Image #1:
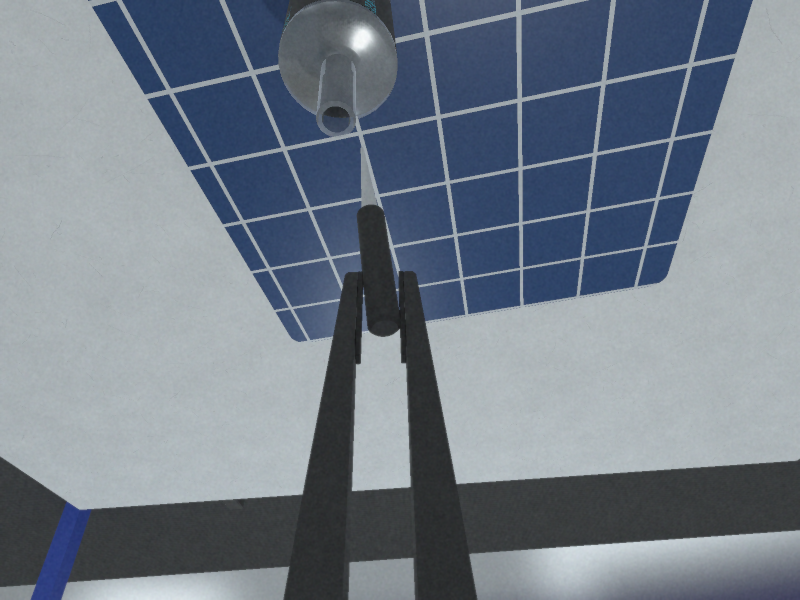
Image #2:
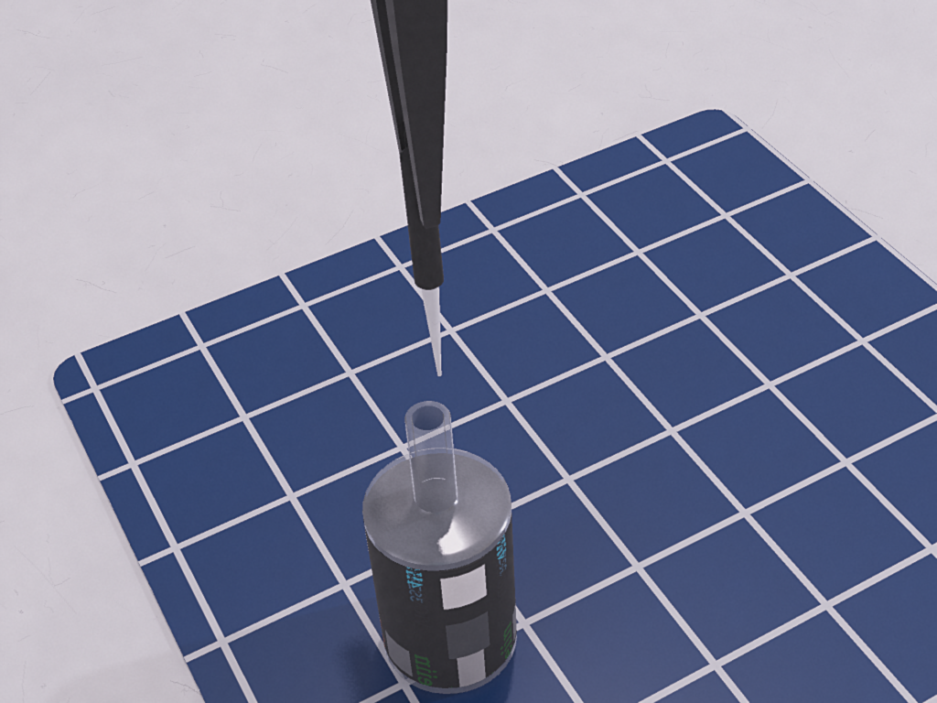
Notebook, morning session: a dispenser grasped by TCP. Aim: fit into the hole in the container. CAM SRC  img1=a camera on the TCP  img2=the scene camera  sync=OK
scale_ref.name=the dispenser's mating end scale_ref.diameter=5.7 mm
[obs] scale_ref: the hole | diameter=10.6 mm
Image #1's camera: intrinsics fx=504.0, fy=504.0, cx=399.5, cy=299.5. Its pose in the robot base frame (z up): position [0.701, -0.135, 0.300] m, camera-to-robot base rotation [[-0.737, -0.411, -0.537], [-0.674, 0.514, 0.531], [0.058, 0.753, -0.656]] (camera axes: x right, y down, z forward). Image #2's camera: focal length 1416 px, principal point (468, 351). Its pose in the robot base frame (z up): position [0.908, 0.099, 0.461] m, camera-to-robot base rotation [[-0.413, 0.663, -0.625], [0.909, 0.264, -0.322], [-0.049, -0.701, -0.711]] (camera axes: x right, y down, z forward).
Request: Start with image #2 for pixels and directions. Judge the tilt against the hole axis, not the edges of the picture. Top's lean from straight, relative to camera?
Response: 3° away from the camera.
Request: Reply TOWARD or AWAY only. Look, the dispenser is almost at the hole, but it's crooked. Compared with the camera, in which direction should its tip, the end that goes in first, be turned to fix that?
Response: AWAY
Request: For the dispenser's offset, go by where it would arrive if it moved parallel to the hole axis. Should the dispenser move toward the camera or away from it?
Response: toward
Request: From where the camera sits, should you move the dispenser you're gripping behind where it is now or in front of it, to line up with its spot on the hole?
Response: In front
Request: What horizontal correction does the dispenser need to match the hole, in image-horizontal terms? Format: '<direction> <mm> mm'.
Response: left 5.1 mm
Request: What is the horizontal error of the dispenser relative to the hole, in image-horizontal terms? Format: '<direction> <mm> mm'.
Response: right 5.1 mm
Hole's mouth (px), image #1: (336, 119)
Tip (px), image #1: (362, 148)
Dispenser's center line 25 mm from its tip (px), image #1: (367, 188)
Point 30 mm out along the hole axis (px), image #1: (333, 166)
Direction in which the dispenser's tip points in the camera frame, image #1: [-0.12, -0.75, 0.65]
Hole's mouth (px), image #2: (427, 418)
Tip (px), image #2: (439, 375)
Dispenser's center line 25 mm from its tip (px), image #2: (433, 316)
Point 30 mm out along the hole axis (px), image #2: (421, 352)
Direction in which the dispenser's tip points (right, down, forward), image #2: [0.07, 0.74, 0.67]
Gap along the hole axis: 8.1 mm
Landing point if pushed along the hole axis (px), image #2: (441, 392)
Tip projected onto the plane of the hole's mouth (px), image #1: (362, 136)
